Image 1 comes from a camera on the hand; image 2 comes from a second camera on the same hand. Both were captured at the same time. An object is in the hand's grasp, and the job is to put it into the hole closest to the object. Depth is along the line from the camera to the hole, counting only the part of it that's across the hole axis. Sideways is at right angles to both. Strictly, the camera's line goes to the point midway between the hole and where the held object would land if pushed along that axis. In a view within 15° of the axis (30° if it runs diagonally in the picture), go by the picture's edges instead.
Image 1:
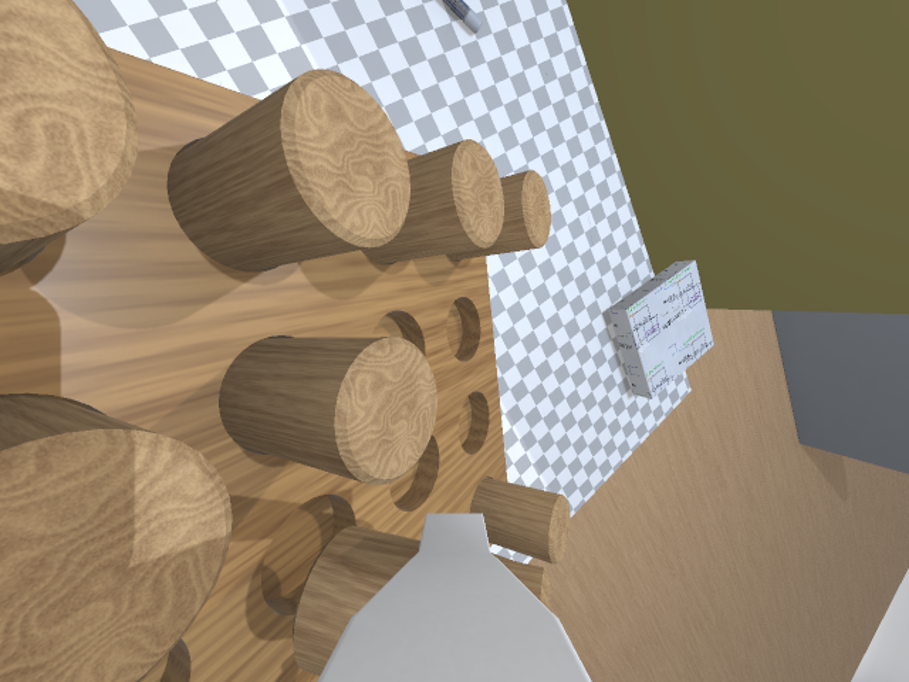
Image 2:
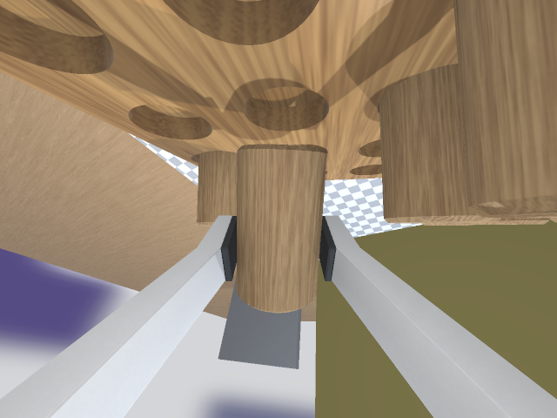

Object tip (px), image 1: (331,590)
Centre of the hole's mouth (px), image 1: (314,551)
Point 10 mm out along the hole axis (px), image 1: (337,562)
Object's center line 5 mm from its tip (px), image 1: (348,595)
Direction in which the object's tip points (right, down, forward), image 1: [-0.95, -0.04, 0.30]
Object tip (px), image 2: (282,148)
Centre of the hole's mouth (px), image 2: (286,113)
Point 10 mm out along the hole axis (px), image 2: (286,138)
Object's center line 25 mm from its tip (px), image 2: (279,219)
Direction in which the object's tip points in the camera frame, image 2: [0.04, -0.98, -0.18]
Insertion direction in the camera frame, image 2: [0.00, -1.00, 0.08]
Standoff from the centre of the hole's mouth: 16.3 mm
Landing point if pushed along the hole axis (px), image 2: (282,103)
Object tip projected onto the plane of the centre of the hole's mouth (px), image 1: (293,569)

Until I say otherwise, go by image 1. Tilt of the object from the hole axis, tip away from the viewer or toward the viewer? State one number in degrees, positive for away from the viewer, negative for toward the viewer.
-13

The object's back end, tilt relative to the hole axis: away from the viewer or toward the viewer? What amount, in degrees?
Away, 13°

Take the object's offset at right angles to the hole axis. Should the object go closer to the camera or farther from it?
Farther

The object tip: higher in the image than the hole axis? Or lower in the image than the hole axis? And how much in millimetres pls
Lower, 5.9 mm

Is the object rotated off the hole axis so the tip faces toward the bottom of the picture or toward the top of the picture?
Down

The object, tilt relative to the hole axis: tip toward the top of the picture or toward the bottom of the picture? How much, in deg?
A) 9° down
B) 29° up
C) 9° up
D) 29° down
A
